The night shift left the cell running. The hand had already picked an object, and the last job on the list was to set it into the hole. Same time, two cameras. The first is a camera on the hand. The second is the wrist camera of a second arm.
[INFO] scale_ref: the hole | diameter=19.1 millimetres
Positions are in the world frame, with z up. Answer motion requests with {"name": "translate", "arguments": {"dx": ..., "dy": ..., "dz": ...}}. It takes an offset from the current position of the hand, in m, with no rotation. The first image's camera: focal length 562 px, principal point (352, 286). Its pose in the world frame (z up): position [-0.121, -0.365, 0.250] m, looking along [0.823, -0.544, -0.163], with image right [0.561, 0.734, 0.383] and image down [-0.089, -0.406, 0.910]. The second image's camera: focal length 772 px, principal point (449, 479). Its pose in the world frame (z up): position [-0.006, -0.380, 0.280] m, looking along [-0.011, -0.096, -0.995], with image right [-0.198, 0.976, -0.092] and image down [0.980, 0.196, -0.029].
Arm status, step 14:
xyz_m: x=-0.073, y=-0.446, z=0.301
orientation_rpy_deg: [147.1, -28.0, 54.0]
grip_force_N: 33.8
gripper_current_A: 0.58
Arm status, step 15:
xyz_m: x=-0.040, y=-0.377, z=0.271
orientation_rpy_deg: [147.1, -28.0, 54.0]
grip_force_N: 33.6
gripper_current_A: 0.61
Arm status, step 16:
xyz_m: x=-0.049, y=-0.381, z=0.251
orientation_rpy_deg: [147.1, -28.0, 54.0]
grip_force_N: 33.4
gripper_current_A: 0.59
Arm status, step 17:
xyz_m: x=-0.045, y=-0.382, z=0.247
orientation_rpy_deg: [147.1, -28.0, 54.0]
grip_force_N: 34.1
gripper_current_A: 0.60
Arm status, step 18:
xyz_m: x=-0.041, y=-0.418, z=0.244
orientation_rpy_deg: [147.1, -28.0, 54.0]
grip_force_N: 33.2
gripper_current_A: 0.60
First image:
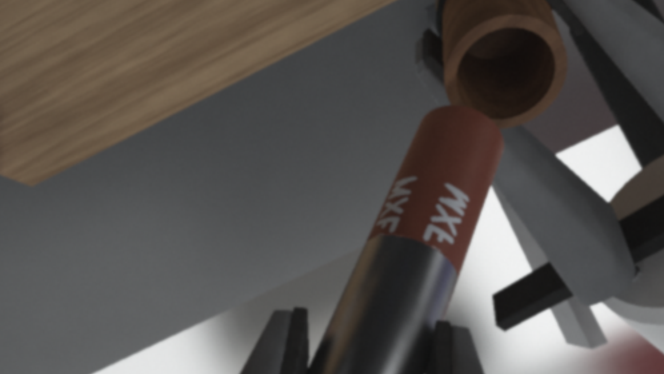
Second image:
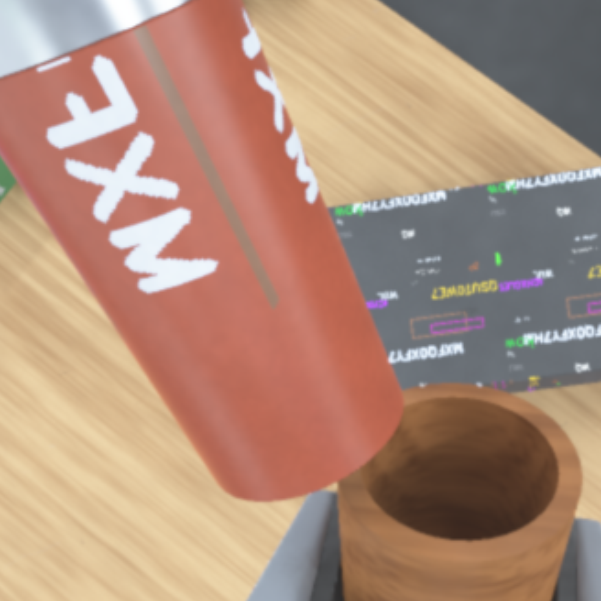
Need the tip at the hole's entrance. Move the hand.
{"name": "translate", "arguments": {"dx": 0.000, "dy": 0.013, "dz": -0.006}}
